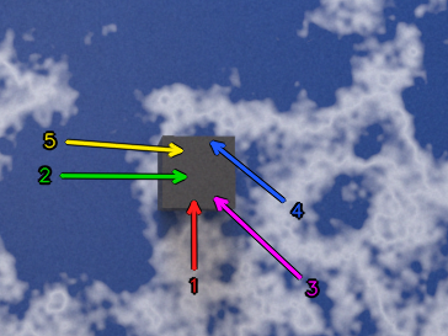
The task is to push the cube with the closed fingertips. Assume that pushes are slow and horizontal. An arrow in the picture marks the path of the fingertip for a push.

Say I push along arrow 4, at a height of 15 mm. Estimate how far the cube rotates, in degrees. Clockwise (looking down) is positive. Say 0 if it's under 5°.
-40
